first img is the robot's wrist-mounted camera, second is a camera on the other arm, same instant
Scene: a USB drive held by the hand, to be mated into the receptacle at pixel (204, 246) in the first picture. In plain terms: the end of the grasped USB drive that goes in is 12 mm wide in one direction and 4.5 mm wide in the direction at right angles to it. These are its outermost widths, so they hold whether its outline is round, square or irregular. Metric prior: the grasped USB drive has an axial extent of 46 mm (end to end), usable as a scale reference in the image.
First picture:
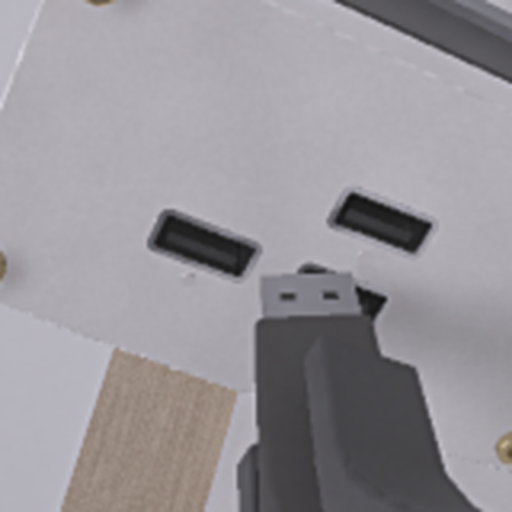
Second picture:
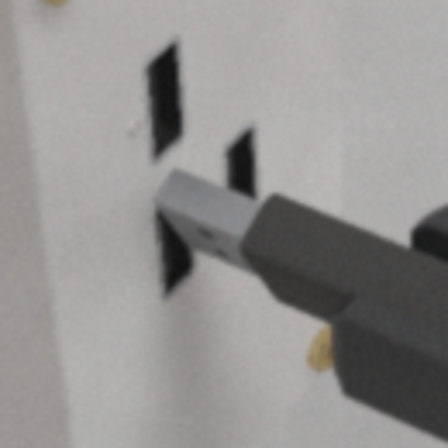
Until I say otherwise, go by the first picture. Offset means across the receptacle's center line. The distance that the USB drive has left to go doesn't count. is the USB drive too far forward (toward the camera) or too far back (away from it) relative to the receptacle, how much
too far back, 7.2 mm
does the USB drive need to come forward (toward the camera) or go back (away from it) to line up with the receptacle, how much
forward, 7.2 mm
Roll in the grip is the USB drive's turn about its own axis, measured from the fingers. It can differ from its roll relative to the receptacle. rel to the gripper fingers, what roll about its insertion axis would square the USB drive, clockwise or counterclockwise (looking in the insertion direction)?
clockwise
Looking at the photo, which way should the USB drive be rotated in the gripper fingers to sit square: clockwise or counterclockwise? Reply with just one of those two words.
clockwise
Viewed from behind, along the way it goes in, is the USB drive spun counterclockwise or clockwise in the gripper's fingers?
counterclockwise
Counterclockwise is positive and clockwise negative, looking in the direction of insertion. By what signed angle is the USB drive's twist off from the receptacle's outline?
+26°
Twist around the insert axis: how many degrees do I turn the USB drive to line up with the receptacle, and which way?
26°, clockwise
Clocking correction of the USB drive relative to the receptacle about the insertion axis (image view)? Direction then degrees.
CW 26 deg
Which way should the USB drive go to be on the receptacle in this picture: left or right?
left
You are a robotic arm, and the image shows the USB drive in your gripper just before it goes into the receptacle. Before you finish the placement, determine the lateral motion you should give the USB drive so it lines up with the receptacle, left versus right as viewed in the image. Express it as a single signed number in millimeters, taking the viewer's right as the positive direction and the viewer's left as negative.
-12.5 mm
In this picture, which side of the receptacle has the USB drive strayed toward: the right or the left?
It has strayed toward the right.
